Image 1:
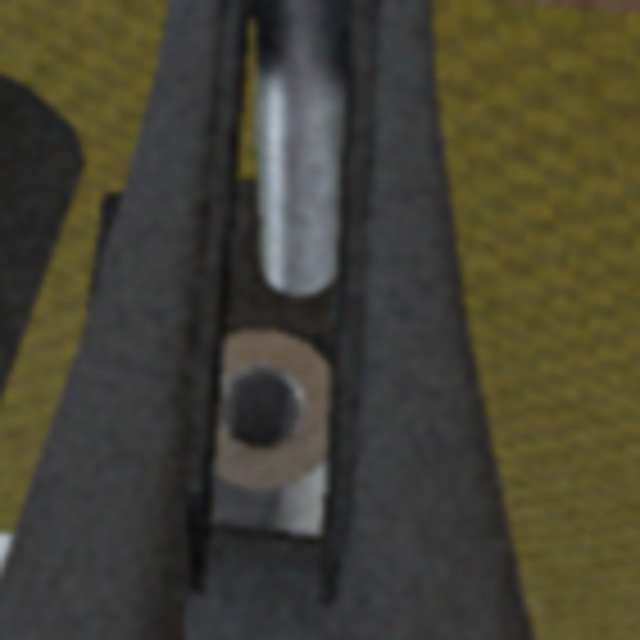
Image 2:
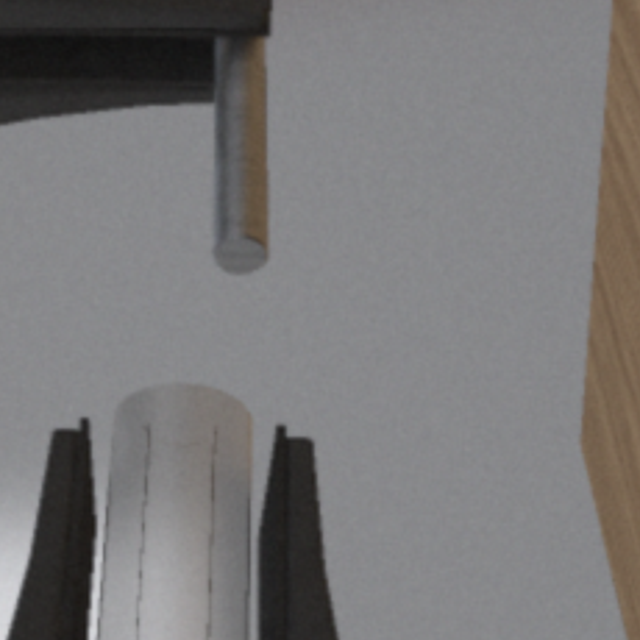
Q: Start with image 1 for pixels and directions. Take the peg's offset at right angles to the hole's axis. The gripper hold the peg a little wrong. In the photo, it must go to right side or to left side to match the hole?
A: Left side

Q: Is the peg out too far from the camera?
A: Yes

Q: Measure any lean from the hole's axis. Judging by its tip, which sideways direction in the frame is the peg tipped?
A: Right

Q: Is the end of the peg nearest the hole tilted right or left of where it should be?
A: right
